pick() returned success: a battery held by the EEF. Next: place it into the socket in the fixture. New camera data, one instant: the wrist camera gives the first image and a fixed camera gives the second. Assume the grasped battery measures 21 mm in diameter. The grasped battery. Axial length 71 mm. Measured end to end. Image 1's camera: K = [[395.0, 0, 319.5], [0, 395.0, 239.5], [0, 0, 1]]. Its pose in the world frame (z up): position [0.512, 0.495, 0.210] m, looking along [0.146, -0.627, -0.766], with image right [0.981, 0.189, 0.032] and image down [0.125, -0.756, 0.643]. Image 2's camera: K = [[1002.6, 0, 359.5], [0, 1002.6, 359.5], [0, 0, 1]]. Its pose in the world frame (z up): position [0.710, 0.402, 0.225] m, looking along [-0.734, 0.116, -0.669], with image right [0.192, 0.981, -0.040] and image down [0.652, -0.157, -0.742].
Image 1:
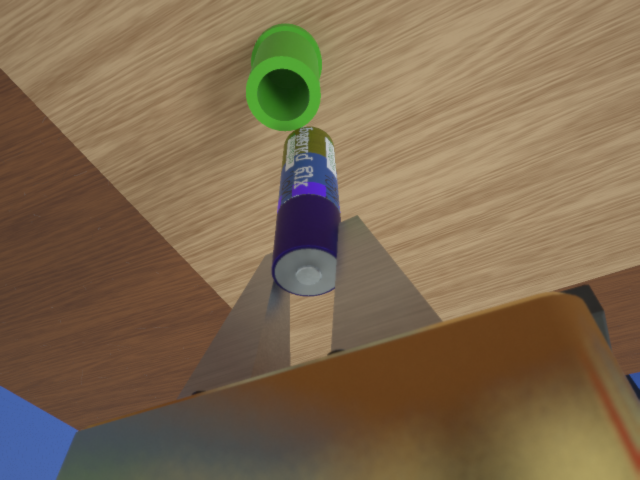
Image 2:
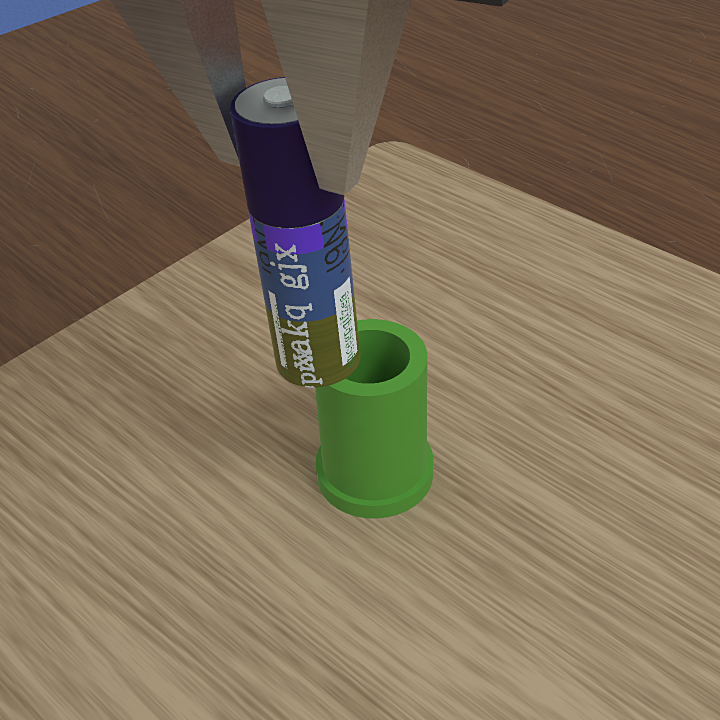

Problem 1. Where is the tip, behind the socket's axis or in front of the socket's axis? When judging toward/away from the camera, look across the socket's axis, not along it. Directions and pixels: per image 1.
behind
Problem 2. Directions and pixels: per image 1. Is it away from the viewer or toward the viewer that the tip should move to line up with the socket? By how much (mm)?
16.6 mm toward
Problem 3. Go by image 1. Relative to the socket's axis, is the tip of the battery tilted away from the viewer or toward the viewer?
toward
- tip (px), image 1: [309, 149]
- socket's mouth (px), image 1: [283, 96]
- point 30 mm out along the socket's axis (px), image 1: [280, 126]
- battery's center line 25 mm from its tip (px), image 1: [308, 183]
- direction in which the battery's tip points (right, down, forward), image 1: [-0.02, -0.67, 0.74]
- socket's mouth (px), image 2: [369, 355]
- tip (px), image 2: [318, 359]
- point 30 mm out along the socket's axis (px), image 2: [365, 265]
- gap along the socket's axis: 13.5 mm
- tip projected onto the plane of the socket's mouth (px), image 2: [321, 398]
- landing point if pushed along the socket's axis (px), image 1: [308, 135]
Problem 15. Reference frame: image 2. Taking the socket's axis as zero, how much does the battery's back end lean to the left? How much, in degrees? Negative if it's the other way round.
2
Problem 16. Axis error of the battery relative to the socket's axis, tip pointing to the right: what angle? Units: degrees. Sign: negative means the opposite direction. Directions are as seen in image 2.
2
